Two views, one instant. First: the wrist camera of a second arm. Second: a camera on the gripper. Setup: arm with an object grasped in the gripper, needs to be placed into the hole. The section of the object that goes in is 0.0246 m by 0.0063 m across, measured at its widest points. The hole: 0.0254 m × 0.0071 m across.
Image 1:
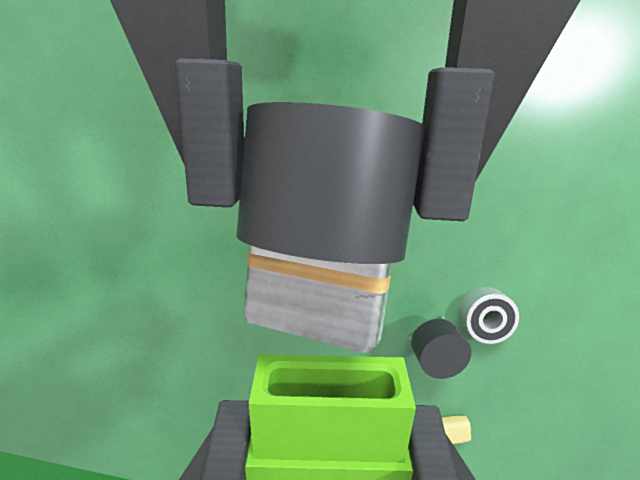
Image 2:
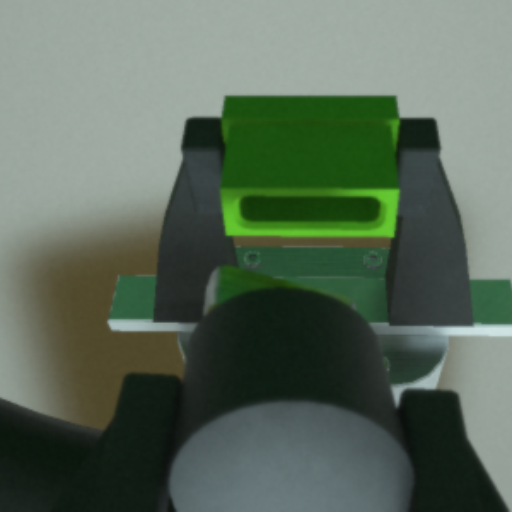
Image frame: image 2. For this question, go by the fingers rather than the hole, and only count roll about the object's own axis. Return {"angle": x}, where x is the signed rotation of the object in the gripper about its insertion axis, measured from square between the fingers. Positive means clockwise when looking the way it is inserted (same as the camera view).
{"angle": 15.5}
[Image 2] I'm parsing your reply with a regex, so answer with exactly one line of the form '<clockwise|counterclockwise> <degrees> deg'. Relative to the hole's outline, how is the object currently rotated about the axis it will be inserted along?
clockwise 20.6 deg
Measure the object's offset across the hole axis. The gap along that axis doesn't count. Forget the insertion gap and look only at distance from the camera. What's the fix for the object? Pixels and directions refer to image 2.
Move it toward the camera.
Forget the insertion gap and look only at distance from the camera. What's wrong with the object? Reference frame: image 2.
Too far from the camera.
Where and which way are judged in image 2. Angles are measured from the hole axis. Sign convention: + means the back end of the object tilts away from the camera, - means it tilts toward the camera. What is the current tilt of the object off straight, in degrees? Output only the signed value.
-19.4
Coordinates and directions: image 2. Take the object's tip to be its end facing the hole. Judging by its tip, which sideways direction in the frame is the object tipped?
Left
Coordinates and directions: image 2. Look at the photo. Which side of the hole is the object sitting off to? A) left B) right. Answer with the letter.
A
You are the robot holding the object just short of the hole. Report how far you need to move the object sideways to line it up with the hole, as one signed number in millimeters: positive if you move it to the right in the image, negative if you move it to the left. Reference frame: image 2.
+4.4 mm
